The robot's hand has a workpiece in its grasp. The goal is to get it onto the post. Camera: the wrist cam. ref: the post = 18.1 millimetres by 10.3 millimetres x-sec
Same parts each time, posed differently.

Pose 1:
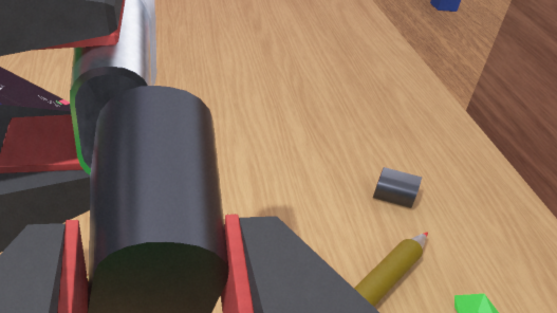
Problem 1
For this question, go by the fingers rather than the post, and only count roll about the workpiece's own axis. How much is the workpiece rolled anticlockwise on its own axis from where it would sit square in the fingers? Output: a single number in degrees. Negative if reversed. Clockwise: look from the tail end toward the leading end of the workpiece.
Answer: -10
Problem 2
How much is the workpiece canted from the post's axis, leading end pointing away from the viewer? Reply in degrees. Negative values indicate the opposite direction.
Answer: -8
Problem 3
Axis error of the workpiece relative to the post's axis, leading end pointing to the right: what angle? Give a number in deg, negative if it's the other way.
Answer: -1
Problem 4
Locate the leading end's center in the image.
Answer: [149, 151]
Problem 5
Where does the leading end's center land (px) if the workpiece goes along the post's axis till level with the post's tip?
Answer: [148, 136]

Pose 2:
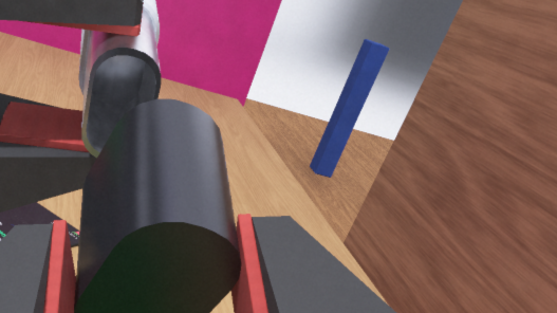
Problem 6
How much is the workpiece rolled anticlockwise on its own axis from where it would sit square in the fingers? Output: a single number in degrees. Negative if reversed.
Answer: -30
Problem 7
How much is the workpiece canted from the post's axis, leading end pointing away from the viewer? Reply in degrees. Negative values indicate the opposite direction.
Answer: -6
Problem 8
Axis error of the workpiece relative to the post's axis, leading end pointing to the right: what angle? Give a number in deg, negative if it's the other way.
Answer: 2
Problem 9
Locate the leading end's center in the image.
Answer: [150, 170]
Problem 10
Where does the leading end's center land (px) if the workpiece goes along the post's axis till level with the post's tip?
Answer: [145, 116]
